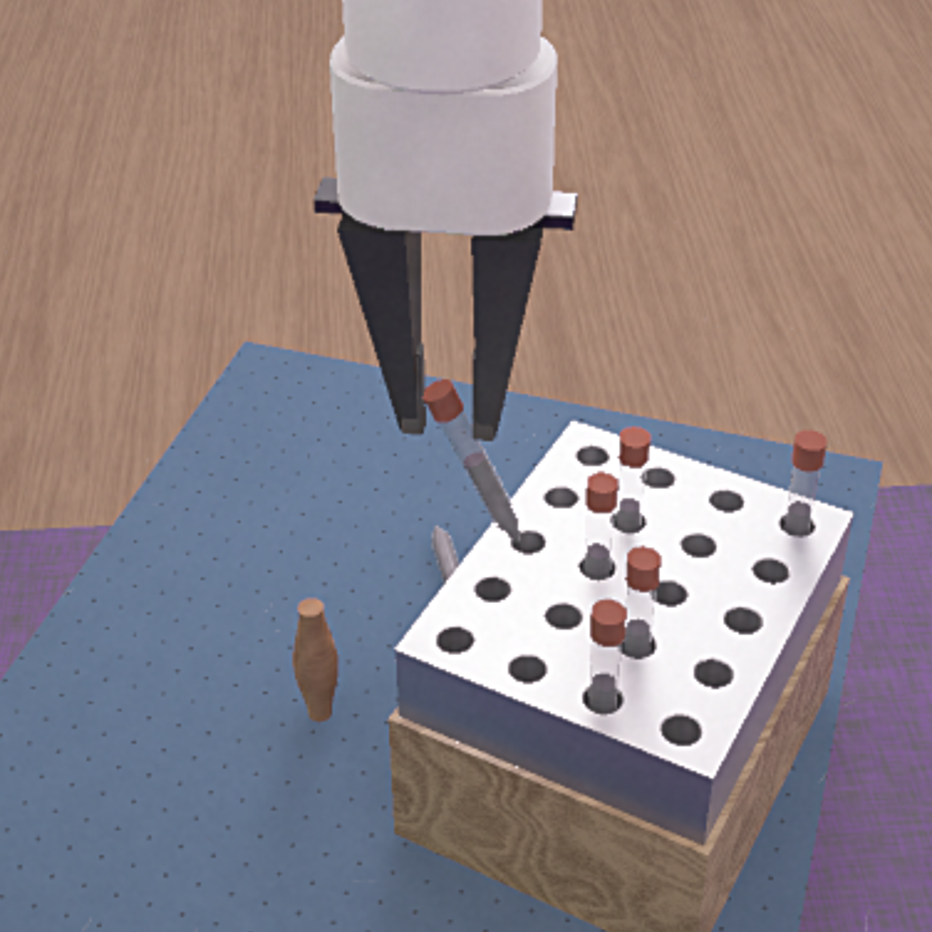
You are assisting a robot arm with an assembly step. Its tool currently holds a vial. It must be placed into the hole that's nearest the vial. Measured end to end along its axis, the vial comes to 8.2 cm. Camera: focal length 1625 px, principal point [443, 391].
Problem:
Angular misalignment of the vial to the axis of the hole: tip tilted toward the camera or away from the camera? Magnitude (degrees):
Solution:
Toward, 2°
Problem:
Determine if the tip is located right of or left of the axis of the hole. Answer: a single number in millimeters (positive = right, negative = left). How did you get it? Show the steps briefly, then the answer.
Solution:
Tip at [517, 539], hole at [528, 541]
Gap along the axis ≈ 0.7 mm
Pushed straight in, it lands at [517, 540]
Its miss has a component of 11.0 px left
Scale that way ≈ 2.42 px/mm
Offset = 11.0 / 2.42 = 4.5 mm
Answer: -4.5
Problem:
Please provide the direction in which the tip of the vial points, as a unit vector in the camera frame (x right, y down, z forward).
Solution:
[0.40, 0.75, 0.52]
